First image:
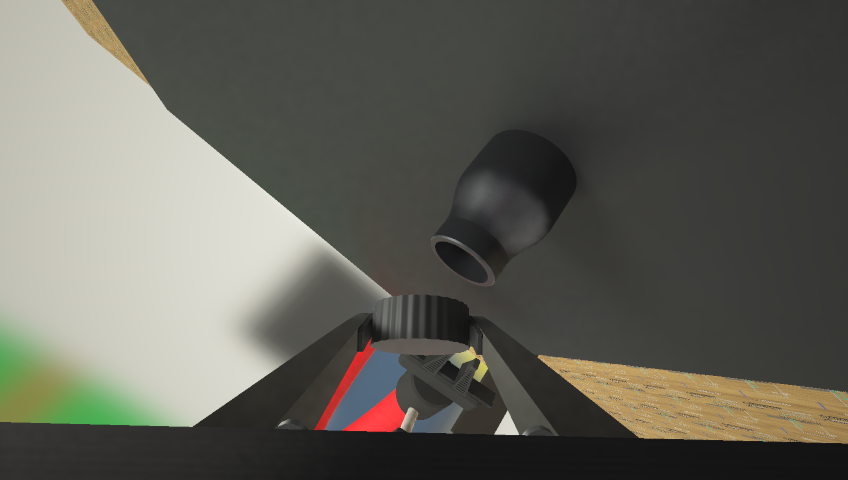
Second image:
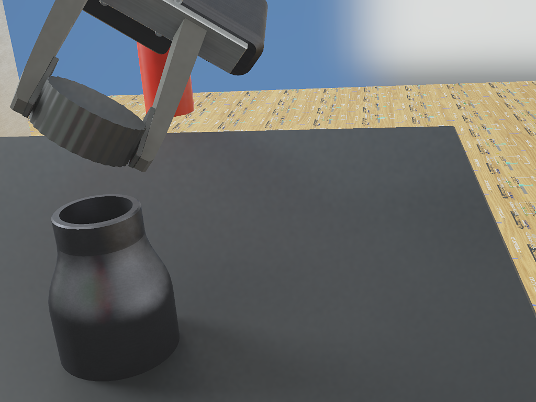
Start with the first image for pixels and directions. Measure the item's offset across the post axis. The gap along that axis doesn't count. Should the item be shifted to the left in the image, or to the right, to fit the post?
It should be shifted to the right.

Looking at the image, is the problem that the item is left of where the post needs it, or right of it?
It's left of it.

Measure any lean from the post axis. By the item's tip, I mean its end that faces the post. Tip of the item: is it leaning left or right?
Left.

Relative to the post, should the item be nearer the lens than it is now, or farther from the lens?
Farther

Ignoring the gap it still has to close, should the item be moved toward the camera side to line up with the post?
No

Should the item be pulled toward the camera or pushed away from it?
pushed
